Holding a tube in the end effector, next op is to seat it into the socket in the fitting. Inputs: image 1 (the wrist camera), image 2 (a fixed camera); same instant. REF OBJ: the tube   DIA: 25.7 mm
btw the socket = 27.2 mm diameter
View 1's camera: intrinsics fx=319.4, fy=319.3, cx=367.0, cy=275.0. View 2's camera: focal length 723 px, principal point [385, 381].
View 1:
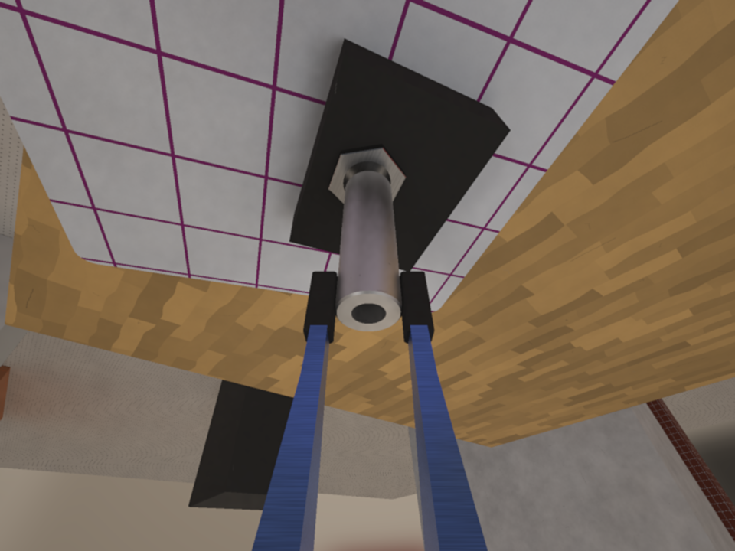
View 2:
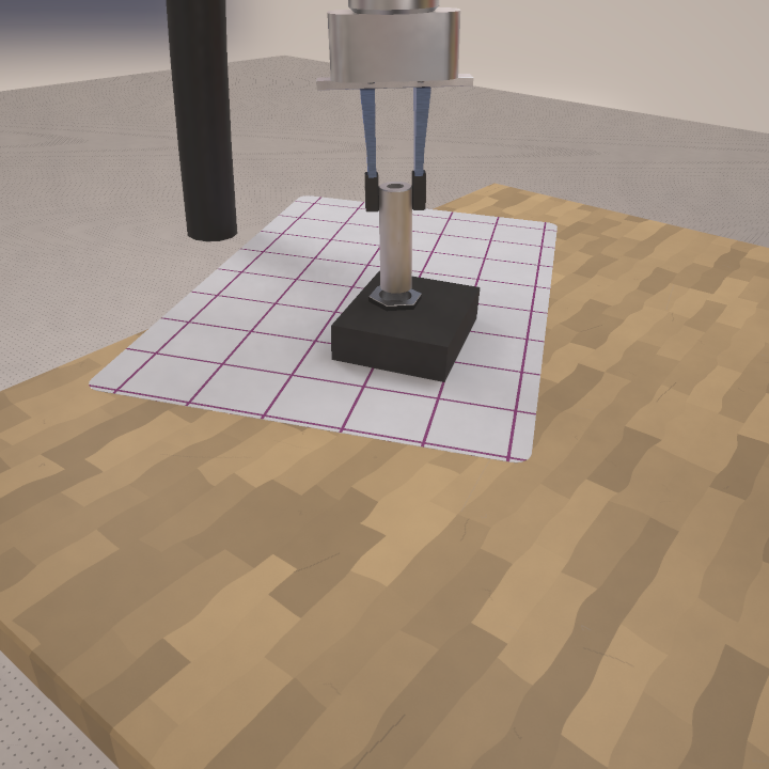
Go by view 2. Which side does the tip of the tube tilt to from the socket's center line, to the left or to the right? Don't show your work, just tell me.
right
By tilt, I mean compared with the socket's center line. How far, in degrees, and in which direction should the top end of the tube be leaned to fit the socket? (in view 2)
3° to the right
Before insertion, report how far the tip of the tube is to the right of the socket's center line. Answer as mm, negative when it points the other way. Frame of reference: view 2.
0.4
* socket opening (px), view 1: [367, 183]
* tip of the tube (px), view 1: [368, 192]
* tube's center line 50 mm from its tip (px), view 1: [368, 254]
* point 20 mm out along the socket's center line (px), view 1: [368, 204]
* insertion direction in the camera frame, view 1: [-0.05, -0.73, 0.68]
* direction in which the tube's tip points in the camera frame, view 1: [0.00, -0.73, 0.68]
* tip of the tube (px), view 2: [396, 286]
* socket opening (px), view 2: [395, 294]
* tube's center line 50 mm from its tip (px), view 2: [395, 227]
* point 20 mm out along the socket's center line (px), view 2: [396, 272]
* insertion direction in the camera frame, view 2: [-0.04, 0.85, 0.53]
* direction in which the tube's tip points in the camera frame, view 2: [0.01, 0.85, 0.53]
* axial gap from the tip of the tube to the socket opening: 7.7 mm
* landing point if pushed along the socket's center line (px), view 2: [395, 295]
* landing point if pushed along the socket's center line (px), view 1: [367, 184]
